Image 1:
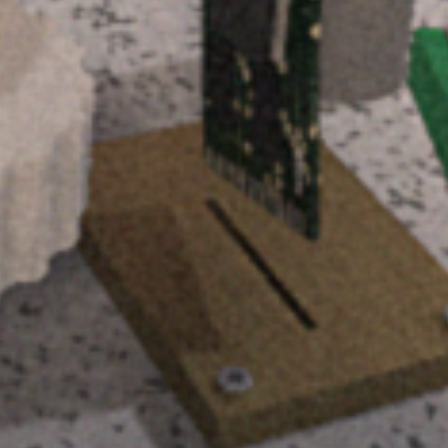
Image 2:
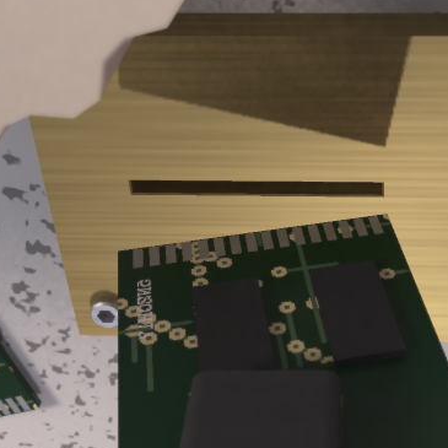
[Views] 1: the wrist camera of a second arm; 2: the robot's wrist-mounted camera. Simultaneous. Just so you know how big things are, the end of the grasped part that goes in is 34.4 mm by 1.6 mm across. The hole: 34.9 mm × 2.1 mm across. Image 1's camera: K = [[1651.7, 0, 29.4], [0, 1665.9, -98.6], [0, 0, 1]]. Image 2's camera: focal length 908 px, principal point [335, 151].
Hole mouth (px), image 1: [257, 259]
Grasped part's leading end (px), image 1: [258, 200]
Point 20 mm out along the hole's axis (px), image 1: [269, 159]
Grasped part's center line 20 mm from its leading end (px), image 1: [256, 83]
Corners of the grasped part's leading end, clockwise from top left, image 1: [203, 164], [211, 163], [319, 241], [310, 243]
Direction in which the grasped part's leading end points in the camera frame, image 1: [0.04, 0.97, 0.24]
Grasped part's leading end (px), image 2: [255, 235]
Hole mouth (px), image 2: [255, 188]
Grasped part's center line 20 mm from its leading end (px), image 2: [278, 347]
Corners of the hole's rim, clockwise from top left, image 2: [130, 181], [382, 183], [382, 195], [132, 193]
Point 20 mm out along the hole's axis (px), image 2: [235, 284]
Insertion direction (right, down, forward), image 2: [0.05, -0.54, 0.84]
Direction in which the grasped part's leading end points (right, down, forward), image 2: [-0.20, -0.53, 0.82]
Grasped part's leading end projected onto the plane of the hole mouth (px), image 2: [265, 186]
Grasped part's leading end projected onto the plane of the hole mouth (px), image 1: [251, 254]
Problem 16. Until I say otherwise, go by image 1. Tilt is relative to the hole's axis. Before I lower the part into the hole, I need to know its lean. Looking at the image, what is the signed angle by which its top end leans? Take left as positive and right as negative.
7°
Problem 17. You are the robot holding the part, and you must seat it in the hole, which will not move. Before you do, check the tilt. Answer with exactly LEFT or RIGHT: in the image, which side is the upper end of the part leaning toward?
LEFT
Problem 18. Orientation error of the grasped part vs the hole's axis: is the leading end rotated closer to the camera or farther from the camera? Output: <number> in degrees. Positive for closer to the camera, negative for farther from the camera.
12
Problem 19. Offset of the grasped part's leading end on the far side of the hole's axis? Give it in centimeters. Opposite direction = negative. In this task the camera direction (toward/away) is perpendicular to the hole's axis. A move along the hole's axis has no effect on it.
0.09
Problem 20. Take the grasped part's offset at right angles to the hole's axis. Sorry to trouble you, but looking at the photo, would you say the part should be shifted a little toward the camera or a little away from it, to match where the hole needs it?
toward
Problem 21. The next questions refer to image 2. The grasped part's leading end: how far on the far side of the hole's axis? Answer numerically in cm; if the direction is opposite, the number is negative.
-0.06
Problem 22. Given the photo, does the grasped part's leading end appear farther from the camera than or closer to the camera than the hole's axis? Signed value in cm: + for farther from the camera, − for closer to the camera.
-0.06
